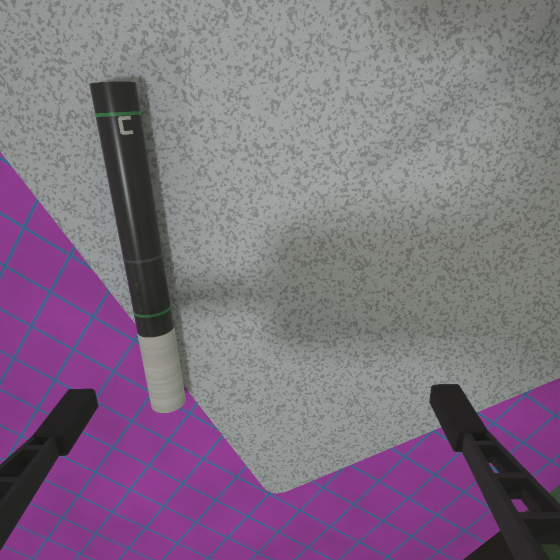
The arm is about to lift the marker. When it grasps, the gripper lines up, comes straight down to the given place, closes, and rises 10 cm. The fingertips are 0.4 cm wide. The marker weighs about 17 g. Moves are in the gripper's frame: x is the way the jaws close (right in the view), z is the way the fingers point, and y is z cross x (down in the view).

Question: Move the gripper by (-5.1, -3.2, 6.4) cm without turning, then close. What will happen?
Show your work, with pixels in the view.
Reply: Open fingertips: (26, 242) and (266, 237)
Their height above the table: 0.4 cm
Way in: clear.
The fingers overlap it by 1.2 cm from their tips.
Width at the pads: 1.5 cm
Once gripped, the pads press on it head-on.
Weight: about 17 g
Center of mass: (144, 266), 1.1 cm horizontally from the middle of where it's gripped
The pads can hold that.
Answer: It's held firmly, and lifts cleanly.

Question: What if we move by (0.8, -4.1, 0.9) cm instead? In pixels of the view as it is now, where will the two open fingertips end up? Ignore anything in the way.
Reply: (111, 263) and (461, 257)

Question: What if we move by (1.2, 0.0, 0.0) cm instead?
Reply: (135, 397) and (469, 393)
